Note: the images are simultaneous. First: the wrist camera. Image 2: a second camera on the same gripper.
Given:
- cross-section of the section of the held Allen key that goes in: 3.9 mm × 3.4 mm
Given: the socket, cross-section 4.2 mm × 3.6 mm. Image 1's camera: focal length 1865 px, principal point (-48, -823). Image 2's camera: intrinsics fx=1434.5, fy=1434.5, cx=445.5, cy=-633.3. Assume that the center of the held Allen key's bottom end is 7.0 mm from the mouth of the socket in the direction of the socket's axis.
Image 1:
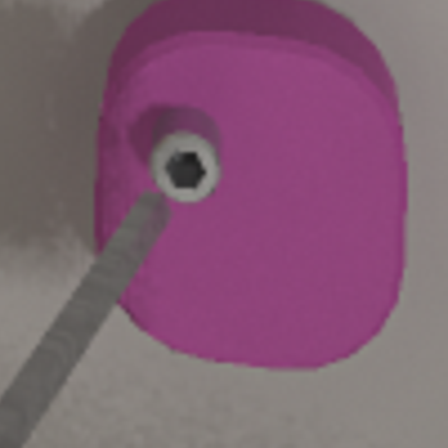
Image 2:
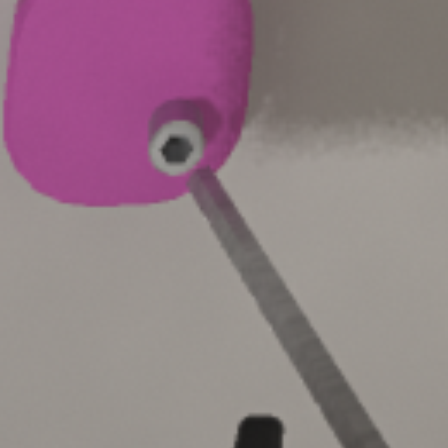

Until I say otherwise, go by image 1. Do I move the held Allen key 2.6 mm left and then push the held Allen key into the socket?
Not yet. That move goes the wrong way. Tilt the held Allen key's back end 16° right, pivoting on its tip. Move the held Allen key 2.6 mm right. Then slide it straight in.
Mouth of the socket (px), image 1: (185, 170)
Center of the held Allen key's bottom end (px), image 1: (155, 208)
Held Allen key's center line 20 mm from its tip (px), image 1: (76, 325)
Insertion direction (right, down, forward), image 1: [0.16, -0.01, 0.99]
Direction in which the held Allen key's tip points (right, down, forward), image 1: [0.44, -0.01, 0.90]
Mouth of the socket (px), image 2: (177, 149)
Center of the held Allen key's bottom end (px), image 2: (200, 179)
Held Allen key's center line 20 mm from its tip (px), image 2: (260, 277)
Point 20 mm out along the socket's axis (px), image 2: (183, 248)
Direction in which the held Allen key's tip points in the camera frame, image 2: [-0.49, -0.05, 0.87]
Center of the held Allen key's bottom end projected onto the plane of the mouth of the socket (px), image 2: (197, 147)
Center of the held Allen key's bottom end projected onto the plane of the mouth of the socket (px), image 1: (159, 168)
